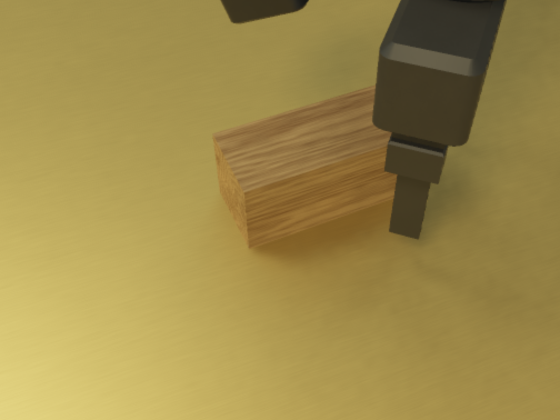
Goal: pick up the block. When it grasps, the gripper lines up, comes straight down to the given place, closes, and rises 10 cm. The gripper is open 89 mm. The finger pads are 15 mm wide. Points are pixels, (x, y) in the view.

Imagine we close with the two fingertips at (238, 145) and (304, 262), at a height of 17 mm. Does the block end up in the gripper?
Yes.
